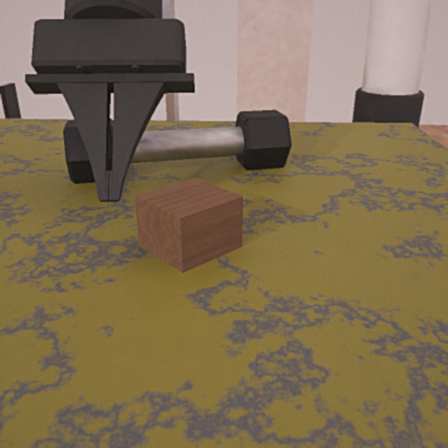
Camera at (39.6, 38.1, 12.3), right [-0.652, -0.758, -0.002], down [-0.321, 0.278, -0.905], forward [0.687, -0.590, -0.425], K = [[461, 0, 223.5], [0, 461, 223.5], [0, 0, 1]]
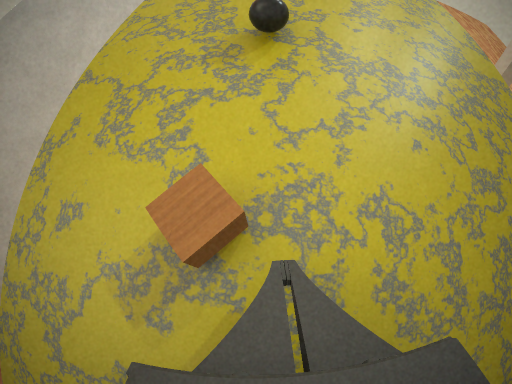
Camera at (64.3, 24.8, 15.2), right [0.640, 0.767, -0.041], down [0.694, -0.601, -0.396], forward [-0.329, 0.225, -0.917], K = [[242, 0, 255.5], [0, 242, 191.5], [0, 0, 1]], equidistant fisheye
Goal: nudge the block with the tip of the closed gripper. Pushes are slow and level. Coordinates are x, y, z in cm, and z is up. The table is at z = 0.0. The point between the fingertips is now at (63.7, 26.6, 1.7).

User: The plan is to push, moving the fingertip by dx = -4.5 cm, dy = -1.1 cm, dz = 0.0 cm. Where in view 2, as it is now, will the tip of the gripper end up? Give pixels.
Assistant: (218, 216)

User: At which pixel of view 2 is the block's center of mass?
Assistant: (198, 217)

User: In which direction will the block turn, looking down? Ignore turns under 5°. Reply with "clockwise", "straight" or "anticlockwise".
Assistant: anticlockwise

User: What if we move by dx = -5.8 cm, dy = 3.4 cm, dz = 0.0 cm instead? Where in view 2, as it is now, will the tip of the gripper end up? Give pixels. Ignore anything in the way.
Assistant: (261, 159)

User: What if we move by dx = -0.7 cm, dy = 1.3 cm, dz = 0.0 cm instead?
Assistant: (292, 239)

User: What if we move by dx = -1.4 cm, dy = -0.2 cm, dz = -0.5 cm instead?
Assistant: (264, 248)

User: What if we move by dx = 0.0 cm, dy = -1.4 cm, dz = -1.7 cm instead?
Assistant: (263, 281)

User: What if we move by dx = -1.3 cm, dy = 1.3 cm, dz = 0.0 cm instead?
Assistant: (284, 230)

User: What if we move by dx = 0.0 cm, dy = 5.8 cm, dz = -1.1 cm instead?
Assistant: (346, 205)
